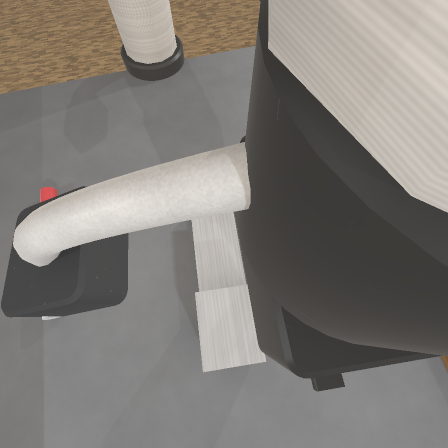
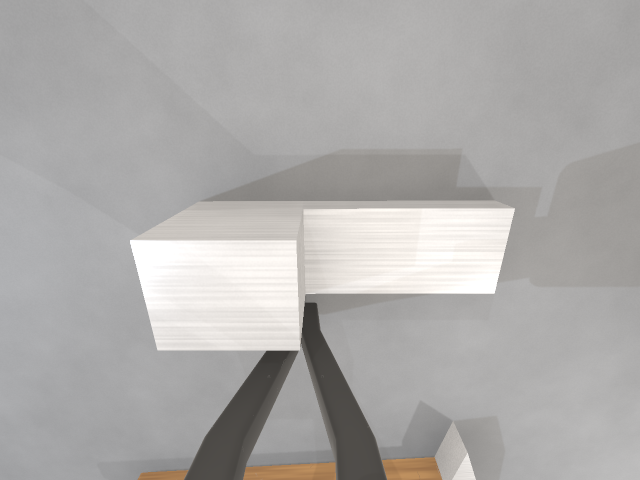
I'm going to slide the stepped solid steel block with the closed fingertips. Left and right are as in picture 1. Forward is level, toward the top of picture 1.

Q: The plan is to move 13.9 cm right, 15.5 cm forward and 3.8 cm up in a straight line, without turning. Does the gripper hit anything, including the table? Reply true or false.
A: false
